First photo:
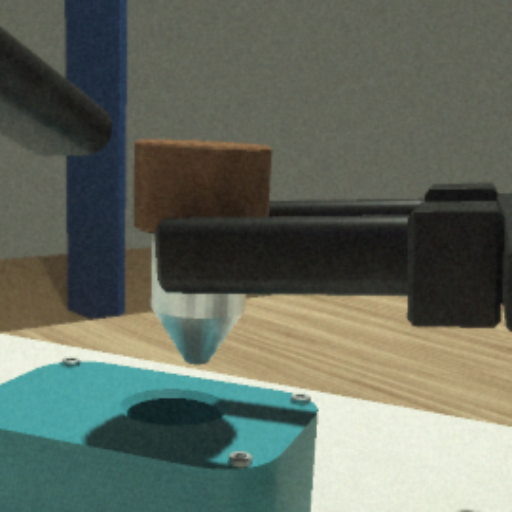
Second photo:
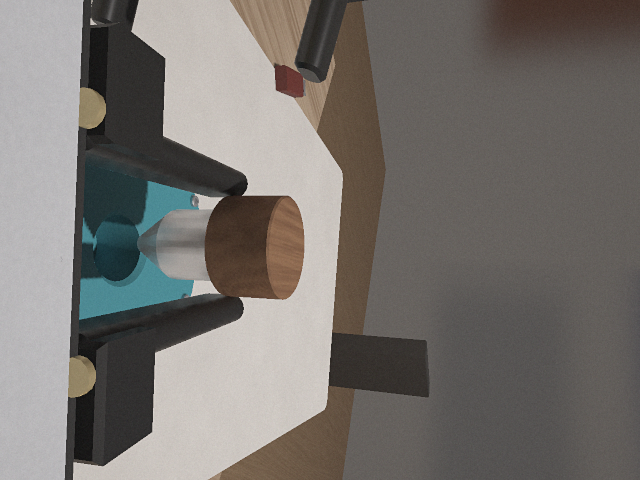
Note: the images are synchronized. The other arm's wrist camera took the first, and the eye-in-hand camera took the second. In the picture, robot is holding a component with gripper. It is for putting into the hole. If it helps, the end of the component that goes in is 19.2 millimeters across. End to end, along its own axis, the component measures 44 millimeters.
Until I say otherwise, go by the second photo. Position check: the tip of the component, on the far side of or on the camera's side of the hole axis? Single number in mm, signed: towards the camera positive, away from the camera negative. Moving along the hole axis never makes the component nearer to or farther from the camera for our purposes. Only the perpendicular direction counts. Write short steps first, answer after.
The second photo: tip at (142, 243), hole at (122, 248)
The first photo: tip at (196, 361), hole at (174, 406)
Let g be the gap along the axis, d the offset away from the second photo's camera, and s the offset downward in the second photo
s ≈ -1.6 mm
In the second photo it looks 5.1 mm out along the axis: 0.76 g + 0.65 d = 5.1
In the first photo it looks 4.4 mm across the axis (right is positive): -0.94 d + 0.33 s = 4.4
Solving: g = 11.2 mm, d = -5.2 mm
Final answer: 5.2

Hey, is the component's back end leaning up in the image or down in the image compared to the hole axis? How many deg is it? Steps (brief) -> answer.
Tip at (142, 243)
30 mm back along its center line: (238, 246)
If it were straight, that would be at (238, 246)
The difference has a component of 0.0 px down in the image
At about 3.78 px/mm, that's 0.0 / 3.78 = 0.0 mm
Its back end leans asin(0.0 / 30) = 0° that way
Final answer: 0°

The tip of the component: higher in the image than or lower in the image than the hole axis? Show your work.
Tip at (142, 243), hole at (122, 248)
Gap along the axis ≈ 11.1 mm
Pushed straight in, it lands at (110, 242)
Its miss has a component of 5.4 px up in the image
Scale that way ≈ 3.38 px/mm
Offset = 5.4 / 3.38 = 1.6 mm
Final answer: Higher
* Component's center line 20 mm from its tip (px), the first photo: (199, 266)
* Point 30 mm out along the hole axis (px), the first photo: (177, 267)
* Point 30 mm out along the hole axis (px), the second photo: (211, 251)
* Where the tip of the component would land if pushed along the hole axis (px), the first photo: (195, 411)
